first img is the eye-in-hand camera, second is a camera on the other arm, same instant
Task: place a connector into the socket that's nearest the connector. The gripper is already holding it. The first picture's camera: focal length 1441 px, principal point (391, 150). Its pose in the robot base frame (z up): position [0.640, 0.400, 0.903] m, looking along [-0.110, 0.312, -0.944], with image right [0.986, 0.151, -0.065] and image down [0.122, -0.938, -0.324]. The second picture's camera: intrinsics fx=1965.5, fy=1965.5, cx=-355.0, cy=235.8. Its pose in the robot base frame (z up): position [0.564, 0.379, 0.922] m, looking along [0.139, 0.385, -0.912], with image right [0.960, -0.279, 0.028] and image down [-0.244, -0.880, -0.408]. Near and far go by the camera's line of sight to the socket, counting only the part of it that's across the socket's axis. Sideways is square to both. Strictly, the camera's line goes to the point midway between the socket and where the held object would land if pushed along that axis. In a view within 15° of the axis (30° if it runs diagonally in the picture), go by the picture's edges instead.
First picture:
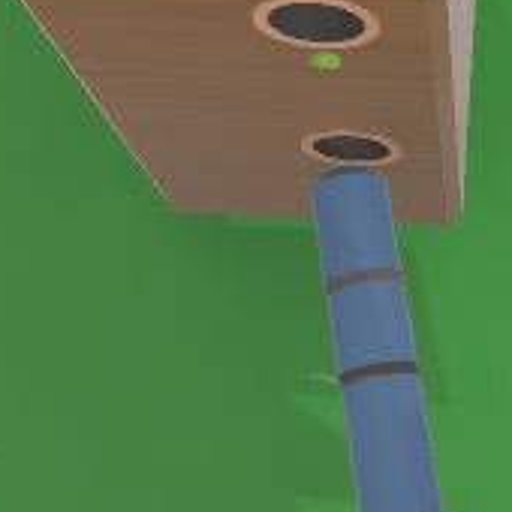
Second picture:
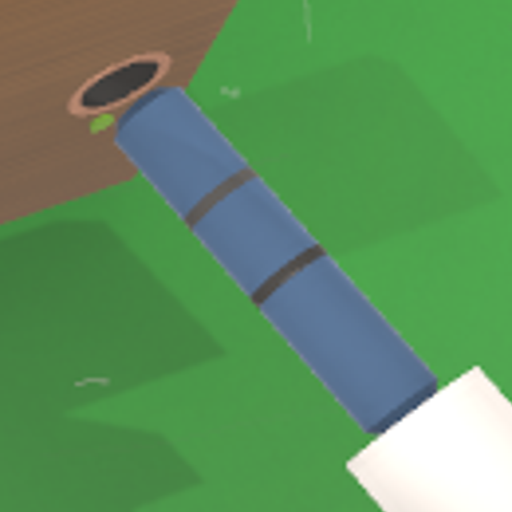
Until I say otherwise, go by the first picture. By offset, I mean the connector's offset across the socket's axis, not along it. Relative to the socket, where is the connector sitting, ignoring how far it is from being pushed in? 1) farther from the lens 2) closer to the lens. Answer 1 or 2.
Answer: 2

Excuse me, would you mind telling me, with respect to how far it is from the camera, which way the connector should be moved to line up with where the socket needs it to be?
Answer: Farther from the camera

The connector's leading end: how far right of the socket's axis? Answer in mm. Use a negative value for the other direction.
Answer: -0.2

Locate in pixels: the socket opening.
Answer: (351, 148)

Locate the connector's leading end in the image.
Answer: (346, 175)

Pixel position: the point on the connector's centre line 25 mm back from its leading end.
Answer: (395, 479)

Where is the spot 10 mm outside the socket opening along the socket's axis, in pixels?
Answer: (341, 263)

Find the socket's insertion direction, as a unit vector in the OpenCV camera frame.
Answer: [0.07, -0.94, 0.32]

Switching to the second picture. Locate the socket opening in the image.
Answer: (119, 84)

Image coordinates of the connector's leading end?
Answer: (140, 106)

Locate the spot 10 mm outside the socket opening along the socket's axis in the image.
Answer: (177, 193)

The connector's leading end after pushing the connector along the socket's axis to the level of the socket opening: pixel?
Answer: (123, 75)

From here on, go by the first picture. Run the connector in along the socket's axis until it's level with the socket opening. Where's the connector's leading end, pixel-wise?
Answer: (349, 142)

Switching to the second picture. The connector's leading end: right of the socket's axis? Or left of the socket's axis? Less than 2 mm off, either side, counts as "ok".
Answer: ok

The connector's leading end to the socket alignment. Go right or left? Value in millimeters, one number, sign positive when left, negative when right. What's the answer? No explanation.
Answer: 0.6
